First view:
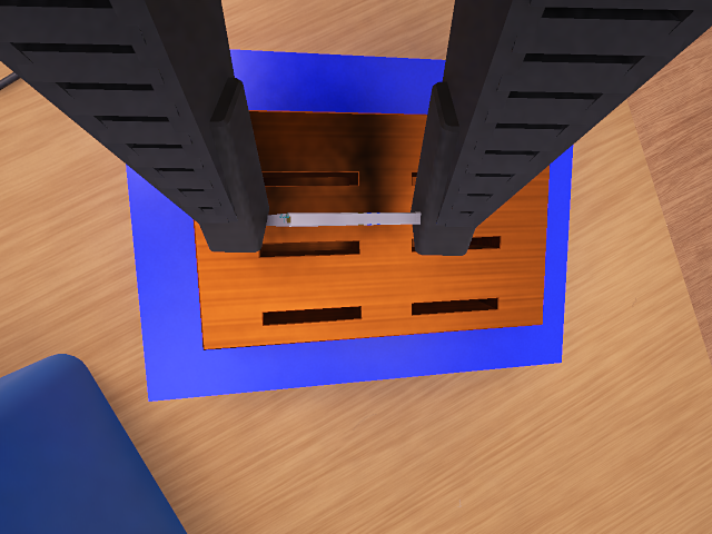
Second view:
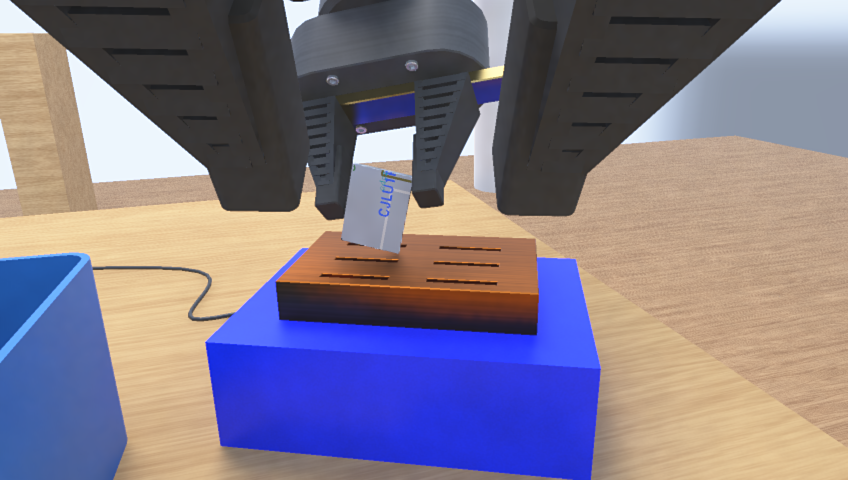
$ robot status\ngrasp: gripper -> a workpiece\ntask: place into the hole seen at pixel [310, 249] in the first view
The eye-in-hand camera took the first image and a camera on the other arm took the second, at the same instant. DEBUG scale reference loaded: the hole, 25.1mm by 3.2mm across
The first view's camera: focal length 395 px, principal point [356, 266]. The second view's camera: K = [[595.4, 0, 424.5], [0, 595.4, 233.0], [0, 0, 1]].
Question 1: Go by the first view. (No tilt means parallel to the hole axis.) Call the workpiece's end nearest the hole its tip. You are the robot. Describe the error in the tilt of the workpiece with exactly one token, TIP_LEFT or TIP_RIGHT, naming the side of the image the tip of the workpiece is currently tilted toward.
TIP_LEFT
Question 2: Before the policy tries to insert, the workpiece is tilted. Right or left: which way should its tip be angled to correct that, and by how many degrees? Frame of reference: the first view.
Right, 12 degrees
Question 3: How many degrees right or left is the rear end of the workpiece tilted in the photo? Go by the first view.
12° right.
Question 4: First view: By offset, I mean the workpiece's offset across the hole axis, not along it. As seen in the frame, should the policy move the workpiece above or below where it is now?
Below
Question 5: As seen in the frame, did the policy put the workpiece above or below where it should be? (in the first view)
Above
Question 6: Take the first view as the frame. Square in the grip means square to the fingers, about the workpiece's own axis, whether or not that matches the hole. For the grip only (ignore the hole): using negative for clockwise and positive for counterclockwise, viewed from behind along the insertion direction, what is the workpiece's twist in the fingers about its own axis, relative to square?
2°
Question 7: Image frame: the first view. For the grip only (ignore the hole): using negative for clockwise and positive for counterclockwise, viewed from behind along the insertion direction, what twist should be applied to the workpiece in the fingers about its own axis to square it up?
-2°
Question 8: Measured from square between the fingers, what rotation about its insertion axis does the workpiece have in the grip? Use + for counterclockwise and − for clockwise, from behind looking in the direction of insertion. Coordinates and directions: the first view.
2°
